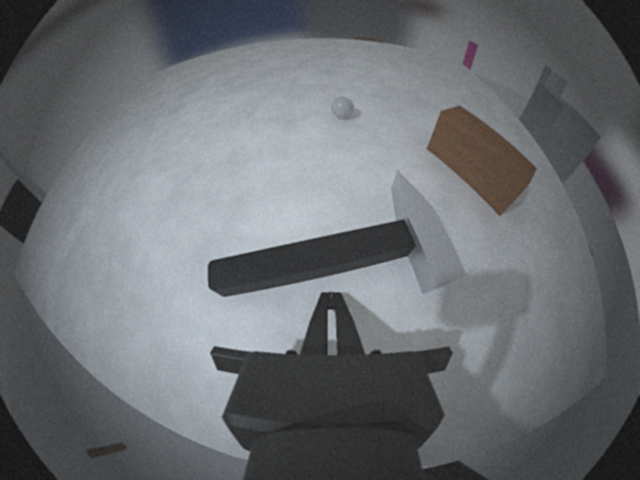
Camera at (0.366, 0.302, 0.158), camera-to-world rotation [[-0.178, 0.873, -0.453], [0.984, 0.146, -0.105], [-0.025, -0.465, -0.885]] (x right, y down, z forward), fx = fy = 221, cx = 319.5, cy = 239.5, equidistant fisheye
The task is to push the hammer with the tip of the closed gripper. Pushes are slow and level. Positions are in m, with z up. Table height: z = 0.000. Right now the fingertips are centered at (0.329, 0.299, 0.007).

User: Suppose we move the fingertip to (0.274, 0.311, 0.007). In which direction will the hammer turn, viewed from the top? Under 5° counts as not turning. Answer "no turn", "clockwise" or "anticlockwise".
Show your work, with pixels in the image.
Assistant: The push goes from (331, 294) to (356, 228).
In the image, it goes mostly up.
The center of mass is at (414, 238).
The push's line passes left of the center of mass.
Pushing up, left of the center of mass, turns it clockwise.
Answer: clockwise

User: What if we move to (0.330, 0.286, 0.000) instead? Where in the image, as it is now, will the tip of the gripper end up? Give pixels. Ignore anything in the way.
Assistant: (312, 294)

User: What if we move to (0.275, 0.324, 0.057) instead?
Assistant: (385, 192)

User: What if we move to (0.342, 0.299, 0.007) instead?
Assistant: (328, 312)

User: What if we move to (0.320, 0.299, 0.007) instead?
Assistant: (333, 281)
